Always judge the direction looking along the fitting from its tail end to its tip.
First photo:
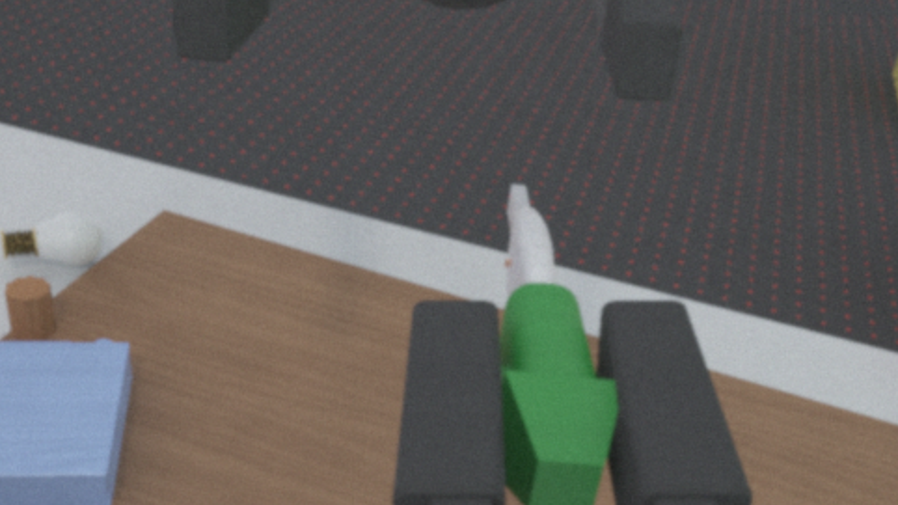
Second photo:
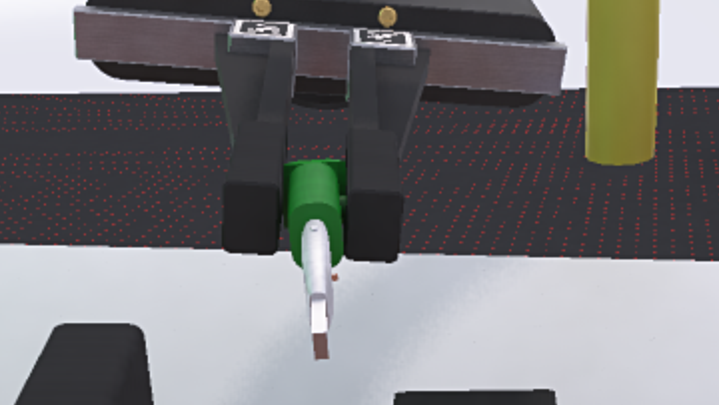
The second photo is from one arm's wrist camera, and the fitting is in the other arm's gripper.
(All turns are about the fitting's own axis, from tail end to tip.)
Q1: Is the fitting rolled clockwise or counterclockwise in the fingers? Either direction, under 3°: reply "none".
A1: clockwise
